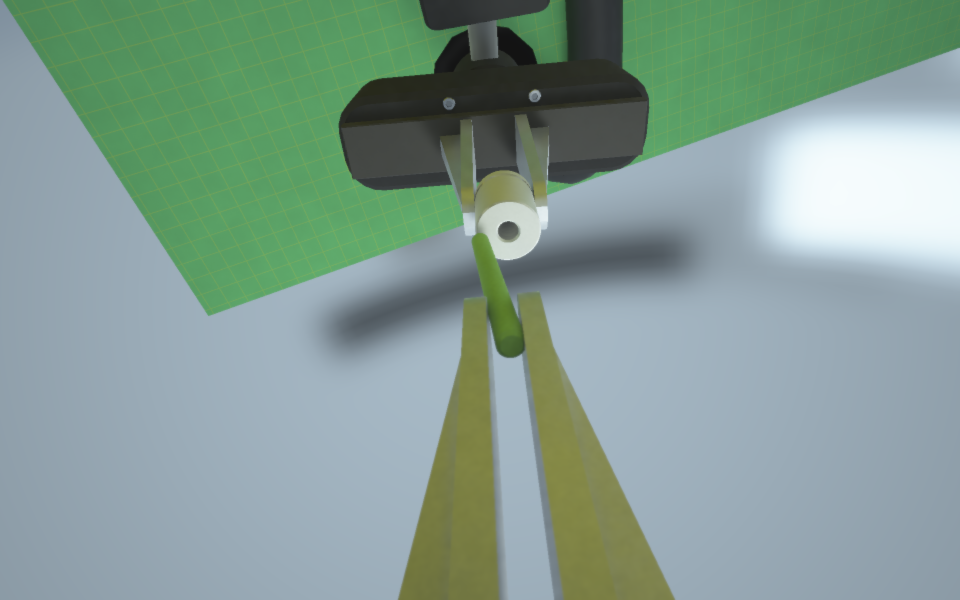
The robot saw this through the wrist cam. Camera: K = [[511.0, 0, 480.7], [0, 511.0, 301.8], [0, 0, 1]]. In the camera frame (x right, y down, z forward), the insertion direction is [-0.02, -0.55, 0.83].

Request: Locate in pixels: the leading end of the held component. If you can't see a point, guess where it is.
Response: [480, 240]
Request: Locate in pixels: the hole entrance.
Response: [508, 231]
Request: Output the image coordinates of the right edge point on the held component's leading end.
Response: [486, 240]
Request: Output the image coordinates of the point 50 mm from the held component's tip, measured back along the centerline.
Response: [500, 310]
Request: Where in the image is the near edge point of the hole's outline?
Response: [507, 222]
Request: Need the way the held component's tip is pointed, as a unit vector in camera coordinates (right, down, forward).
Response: [-0.07, -0.35, 0.94]
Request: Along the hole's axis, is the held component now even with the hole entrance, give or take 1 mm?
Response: yes
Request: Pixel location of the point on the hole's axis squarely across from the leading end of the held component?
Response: [508, 233]
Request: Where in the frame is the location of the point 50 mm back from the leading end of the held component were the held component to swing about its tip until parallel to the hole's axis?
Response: [485, 368]
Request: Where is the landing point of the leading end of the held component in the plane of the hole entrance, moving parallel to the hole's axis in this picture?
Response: [480, 239]
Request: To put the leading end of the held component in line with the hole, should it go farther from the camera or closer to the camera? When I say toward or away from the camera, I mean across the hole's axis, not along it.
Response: closer
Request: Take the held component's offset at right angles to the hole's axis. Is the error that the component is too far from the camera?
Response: Yes
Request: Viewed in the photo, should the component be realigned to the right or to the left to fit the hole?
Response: Right
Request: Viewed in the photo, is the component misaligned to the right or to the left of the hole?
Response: Left
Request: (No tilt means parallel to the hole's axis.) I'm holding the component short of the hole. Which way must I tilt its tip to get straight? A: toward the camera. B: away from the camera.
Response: A
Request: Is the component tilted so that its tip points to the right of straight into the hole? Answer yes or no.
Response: no
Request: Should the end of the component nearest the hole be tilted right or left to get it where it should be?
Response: right
